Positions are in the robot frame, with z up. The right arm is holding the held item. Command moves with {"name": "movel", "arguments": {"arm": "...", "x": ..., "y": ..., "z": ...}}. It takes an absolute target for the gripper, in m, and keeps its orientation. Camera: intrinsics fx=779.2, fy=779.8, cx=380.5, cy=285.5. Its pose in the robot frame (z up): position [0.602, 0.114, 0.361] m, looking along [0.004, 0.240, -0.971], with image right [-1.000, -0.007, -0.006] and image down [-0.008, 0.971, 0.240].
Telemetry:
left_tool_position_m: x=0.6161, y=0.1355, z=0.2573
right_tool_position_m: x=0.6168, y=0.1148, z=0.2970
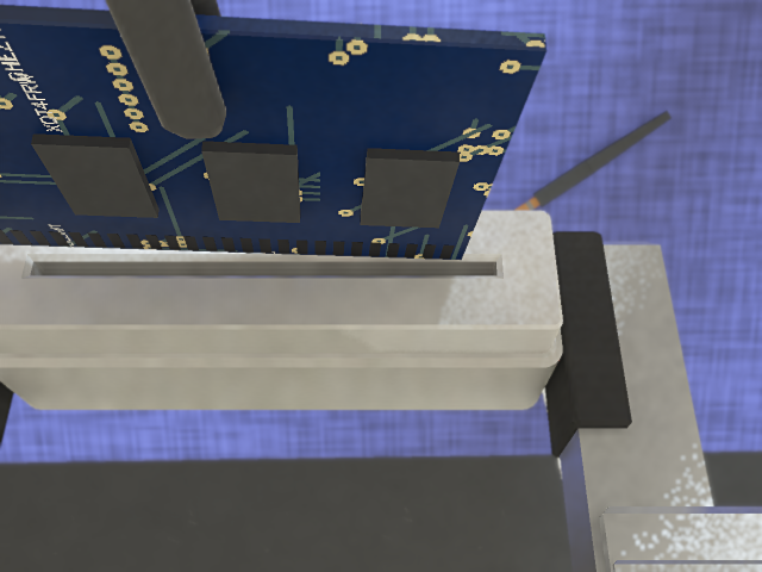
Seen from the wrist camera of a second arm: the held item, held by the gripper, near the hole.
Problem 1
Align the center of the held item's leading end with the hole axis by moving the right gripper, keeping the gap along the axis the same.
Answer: {"name": "movel", "arguments": {"arm": "right", "x": 0.6129, "y": 0.1158, "z": 0.2978}}
